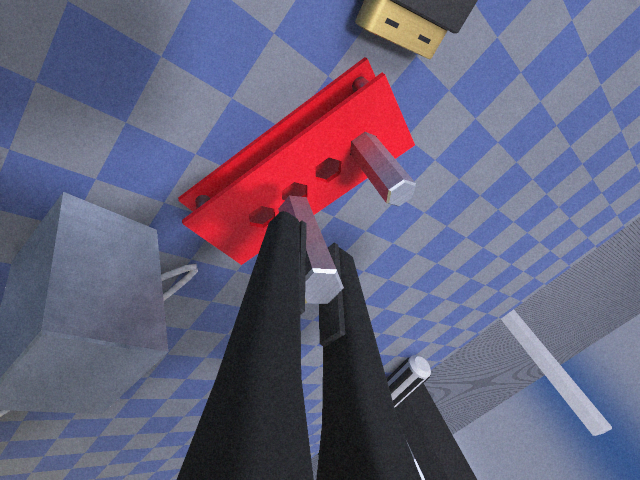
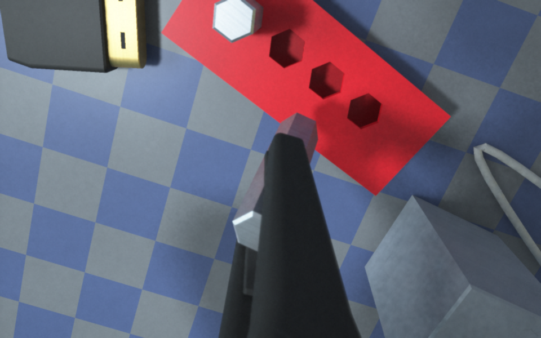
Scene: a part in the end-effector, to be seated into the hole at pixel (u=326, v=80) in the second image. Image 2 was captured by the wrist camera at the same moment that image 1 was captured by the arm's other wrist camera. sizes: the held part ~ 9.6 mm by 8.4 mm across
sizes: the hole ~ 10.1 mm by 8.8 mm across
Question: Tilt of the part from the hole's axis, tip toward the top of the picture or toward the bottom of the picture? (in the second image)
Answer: Up

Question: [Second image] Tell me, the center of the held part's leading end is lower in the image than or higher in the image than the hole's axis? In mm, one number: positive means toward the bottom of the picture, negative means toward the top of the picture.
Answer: +9

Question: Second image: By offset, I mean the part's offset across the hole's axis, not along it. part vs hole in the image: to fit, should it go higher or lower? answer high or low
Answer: high

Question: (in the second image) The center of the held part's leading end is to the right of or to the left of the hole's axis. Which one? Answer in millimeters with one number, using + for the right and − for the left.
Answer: -7

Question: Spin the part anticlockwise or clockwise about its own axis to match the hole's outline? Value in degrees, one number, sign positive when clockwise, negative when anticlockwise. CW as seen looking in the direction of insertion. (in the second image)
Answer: +15.1

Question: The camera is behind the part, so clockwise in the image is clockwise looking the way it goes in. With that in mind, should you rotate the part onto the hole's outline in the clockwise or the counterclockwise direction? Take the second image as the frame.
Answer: Rotate it in the clockwise direction.

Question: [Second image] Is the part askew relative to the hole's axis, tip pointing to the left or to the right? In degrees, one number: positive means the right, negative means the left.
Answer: +12.4

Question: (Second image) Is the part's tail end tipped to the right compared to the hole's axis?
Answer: No
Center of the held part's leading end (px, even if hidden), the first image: (295, 209)
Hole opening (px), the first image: (294, 194)
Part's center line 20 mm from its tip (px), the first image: (306, 245)
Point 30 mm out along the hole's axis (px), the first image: (326, 259)
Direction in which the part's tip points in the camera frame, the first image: [-0.17, -0.48, 0.86]
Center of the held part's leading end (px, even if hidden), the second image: (300, 129)
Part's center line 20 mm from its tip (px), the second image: (280, 177)
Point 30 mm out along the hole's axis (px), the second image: (338, 104)
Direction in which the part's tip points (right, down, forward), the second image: [0.25, -0.56, 0.79]
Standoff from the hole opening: 18 mm
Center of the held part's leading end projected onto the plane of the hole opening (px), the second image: (298, 112)
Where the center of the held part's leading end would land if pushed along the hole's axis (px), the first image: (277, 172)

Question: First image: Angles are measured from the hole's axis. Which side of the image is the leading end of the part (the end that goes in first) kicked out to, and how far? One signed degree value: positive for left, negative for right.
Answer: -2.9°

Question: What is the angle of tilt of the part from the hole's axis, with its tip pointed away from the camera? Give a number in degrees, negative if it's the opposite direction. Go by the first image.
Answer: +18.7

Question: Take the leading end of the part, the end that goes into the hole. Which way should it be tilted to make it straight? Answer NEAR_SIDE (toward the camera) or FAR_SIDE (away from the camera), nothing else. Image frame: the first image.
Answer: NEAR_SIDE
